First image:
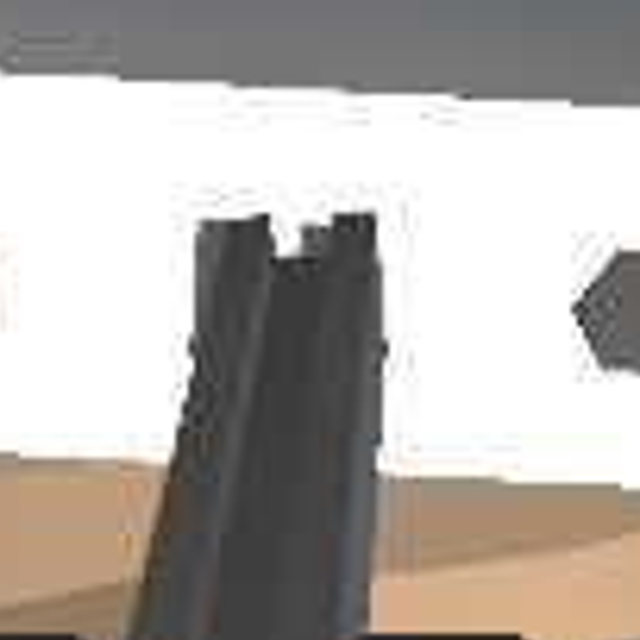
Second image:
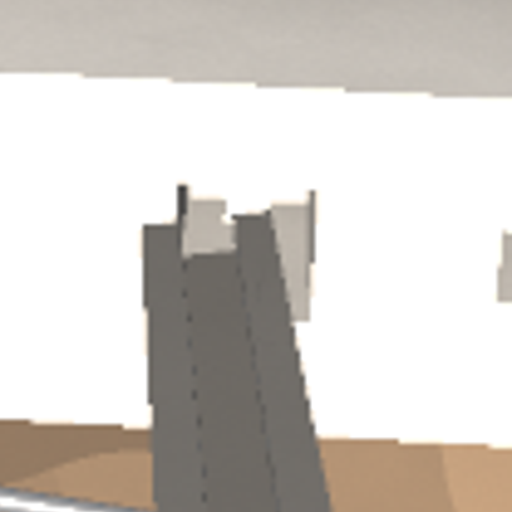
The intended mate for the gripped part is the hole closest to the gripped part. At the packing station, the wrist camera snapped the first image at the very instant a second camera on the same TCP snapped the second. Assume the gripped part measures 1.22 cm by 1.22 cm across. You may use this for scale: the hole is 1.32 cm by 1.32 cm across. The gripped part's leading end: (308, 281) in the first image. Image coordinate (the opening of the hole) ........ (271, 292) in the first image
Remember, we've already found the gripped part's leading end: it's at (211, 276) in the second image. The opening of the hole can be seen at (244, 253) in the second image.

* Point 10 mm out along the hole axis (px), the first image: (274, 351)
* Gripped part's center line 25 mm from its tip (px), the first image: (288, 414)
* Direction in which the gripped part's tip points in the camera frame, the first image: [0.09, -0.25, 0.96]
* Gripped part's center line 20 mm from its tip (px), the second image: (224, 379)
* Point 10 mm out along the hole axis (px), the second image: (241, 292)
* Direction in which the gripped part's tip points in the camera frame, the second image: [-0.09, -0.31, 0.95]
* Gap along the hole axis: 1.5 mm
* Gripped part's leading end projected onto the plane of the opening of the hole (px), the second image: (212, 270)
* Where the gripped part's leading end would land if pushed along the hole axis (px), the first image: (308, 273)
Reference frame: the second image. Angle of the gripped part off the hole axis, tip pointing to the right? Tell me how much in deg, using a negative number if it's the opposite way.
-5
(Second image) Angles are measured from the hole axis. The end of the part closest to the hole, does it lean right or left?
It leans left.
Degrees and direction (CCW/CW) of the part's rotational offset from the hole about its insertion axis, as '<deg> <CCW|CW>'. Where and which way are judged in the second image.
9 CCW
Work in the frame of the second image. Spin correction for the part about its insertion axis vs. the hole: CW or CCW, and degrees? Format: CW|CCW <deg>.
CW 9
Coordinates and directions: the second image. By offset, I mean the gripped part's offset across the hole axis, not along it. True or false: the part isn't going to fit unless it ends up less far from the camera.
True
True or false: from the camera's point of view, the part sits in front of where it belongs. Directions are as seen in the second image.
False
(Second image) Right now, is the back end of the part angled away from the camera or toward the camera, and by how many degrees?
Away from the camera, 4 degrees
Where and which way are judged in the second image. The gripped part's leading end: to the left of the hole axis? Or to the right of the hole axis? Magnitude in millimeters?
2.8 mm left
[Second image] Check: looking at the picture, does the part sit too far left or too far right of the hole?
Too far left
